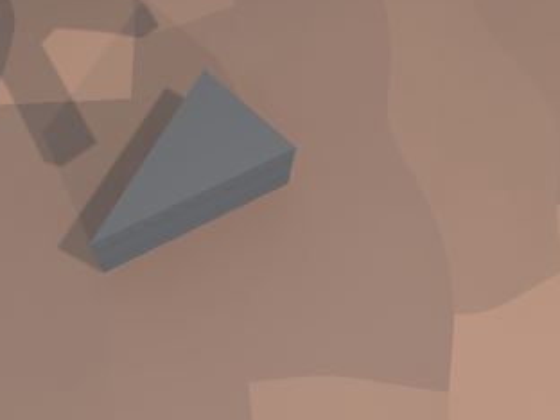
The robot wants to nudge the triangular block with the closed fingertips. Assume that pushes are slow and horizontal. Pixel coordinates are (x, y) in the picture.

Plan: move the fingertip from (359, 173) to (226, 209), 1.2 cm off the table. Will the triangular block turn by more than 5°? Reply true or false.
false
